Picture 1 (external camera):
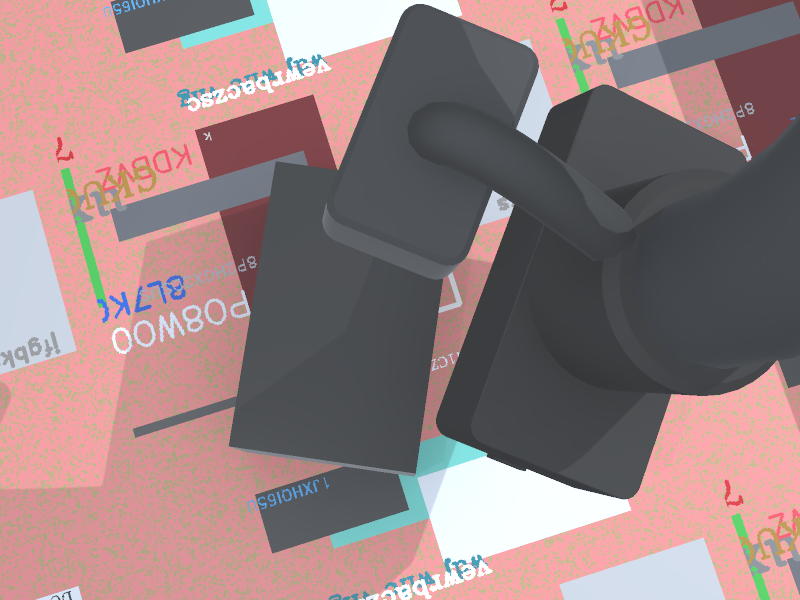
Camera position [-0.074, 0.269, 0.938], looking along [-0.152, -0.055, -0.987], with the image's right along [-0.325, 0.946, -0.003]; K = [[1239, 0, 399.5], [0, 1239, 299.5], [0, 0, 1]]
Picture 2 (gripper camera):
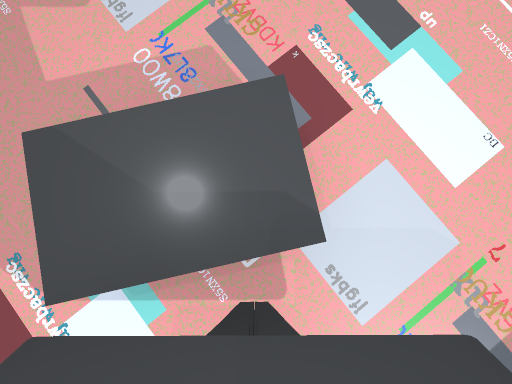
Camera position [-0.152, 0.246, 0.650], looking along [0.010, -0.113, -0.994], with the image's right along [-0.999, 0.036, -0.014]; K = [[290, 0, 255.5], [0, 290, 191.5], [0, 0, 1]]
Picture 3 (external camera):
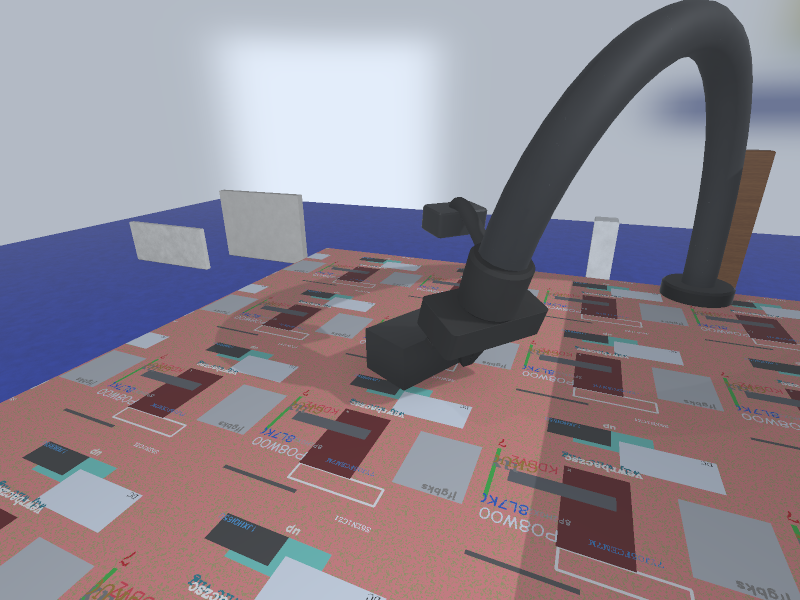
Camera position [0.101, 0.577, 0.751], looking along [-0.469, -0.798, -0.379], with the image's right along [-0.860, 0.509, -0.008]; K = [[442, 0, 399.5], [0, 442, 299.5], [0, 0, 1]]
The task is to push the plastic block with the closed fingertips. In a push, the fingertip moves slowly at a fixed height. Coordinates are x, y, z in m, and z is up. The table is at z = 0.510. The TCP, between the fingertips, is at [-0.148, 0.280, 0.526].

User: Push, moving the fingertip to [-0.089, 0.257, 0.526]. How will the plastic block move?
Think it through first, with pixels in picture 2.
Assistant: The push goes from [254, 308] to [112, 256].
In picture 2, it goes mostly left.
The center of mass is at [186, 193]. Projected to the push's height, it's at [190, 194].
The push's line passes below the center of mass.
Pushing left, below the center of mass, turns it clockwise.
Answer: It slides, and turns clockwise by about 15° (seen from above).

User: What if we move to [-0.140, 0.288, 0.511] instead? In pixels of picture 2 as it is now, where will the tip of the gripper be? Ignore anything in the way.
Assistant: [238, 317]
